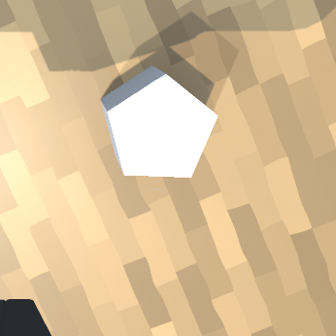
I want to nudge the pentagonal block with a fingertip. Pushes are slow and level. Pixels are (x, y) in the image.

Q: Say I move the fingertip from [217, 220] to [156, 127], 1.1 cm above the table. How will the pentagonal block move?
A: It slides along with almost no turn.
